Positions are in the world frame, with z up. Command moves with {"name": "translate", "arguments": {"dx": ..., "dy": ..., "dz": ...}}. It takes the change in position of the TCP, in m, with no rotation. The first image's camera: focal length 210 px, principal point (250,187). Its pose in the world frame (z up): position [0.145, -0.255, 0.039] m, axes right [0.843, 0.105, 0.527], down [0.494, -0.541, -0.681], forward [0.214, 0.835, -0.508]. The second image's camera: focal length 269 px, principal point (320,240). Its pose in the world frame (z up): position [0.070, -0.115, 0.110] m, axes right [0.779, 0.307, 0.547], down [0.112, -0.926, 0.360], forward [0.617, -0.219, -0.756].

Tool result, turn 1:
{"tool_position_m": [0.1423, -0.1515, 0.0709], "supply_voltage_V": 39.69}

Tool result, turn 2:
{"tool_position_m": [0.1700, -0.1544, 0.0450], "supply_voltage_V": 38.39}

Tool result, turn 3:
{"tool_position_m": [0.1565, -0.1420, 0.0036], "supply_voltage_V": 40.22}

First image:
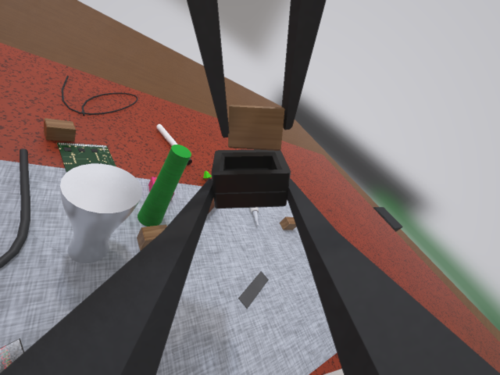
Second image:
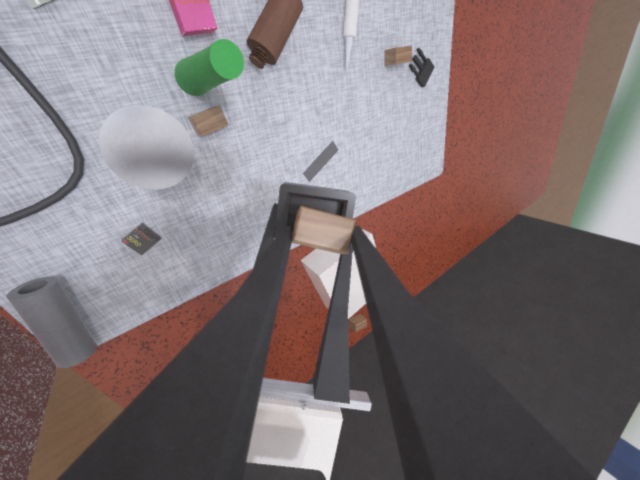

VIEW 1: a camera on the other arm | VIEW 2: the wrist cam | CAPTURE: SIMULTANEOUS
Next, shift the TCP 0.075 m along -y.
{"name": "translate", "arguments": {"dx": 0.0000, "dy": -0.0750, "dz": 0.0000}}
